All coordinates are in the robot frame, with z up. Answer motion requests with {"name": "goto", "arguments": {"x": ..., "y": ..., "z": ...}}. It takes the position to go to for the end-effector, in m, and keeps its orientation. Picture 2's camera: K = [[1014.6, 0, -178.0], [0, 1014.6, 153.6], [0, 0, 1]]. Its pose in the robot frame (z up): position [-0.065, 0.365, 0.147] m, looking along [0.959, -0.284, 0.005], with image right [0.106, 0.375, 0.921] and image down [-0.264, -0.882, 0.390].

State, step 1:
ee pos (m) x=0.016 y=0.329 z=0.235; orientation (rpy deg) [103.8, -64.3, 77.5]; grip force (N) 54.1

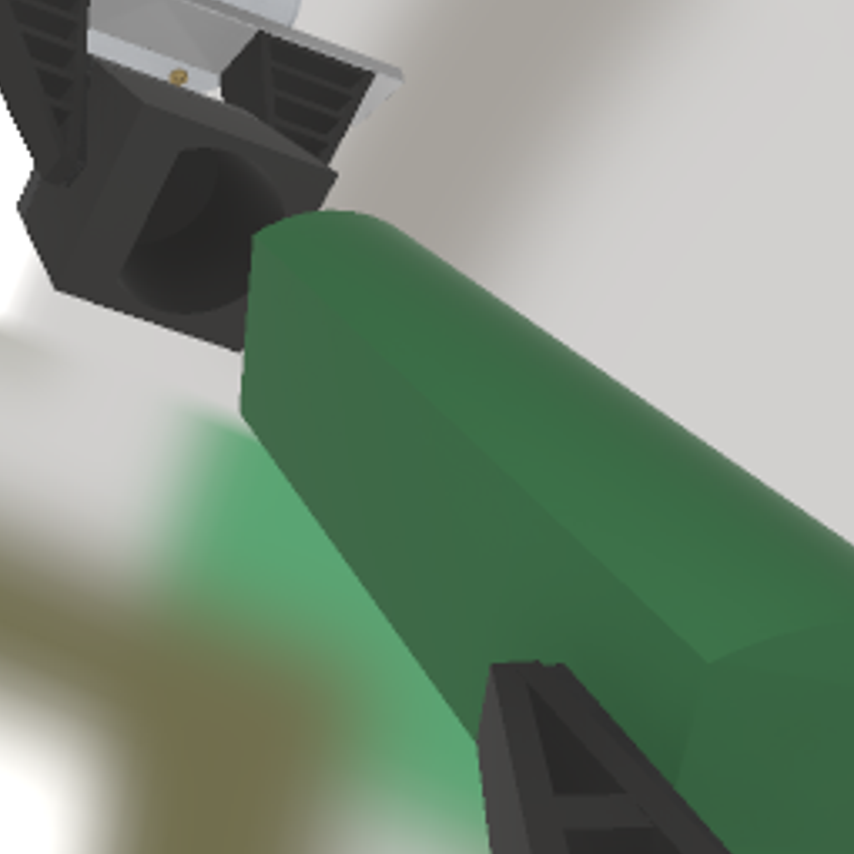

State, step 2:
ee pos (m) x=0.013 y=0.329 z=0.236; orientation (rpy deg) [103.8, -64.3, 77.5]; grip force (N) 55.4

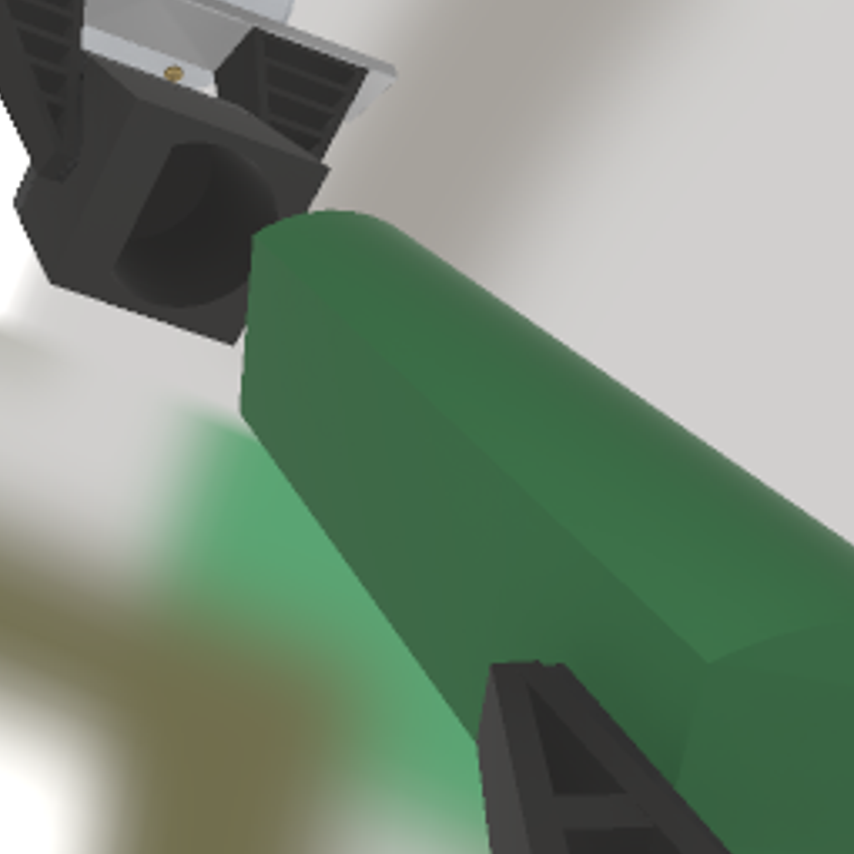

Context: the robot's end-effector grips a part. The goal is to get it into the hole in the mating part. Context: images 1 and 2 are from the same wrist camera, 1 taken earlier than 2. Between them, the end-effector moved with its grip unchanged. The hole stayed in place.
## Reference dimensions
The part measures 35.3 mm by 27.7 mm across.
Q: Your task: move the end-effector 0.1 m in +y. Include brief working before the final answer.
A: Now at x=0.013 y=0.329 z=0.236
Move by x=0.000 y=0.100 z=0.000
x: 0.013 + 0.000 = 0.013
y: 0.329 + 0.100 = 0.429
z: 0.236 + 0.000 = 0.236
Final answer: {"name": "goto", "arguments": {"x": 0.013, "y": 0.429, "z": 0.236}}
